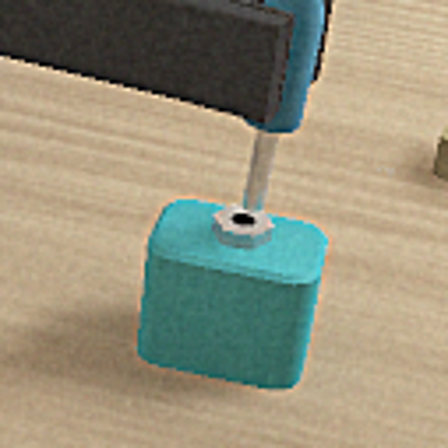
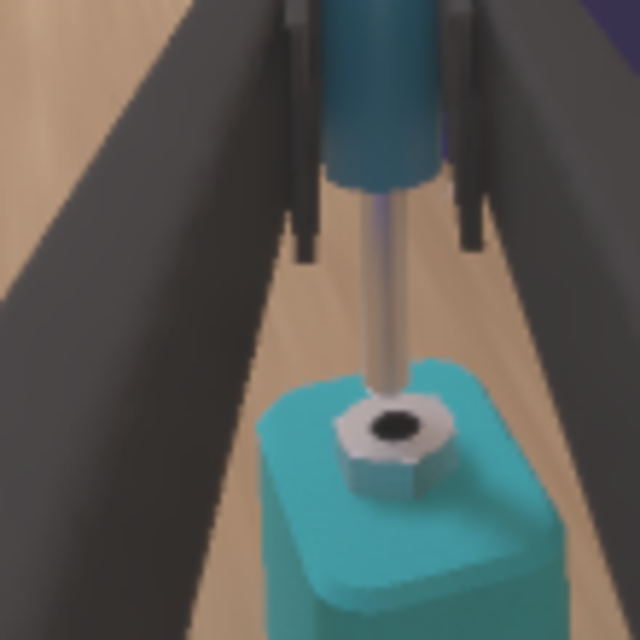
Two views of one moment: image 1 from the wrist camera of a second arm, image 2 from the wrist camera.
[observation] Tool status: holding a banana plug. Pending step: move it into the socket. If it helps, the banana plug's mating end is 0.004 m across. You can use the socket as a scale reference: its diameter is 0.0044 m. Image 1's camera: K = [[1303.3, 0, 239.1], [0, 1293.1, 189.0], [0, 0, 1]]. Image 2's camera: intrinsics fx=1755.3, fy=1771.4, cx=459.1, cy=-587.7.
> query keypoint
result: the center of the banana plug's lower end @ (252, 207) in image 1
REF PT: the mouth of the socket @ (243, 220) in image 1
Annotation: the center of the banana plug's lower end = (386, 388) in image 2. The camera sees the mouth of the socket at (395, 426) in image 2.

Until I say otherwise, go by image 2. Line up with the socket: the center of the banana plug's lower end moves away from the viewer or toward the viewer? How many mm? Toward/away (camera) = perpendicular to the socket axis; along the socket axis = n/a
Toward, 1.0 mm
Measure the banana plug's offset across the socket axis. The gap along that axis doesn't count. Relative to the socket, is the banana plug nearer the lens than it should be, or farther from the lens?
Farther
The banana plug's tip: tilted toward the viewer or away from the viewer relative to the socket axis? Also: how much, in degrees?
Toward, 3.6 degrees
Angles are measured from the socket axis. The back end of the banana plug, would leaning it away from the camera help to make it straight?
No
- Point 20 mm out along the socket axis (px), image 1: (258, 117)
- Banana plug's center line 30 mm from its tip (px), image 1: (284, 53)
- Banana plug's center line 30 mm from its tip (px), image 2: (380, 23)
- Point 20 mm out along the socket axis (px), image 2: (385, 187)
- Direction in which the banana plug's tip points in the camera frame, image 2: [0.02, 1.00, -0.04]
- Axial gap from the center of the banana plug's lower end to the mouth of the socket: 2.6 mm
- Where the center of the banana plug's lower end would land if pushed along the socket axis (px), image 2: (387, 419)
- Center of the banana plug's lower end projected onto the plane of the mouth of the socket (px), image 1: (250, 220)
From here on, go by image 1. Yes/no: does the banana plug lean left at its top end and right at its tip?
no
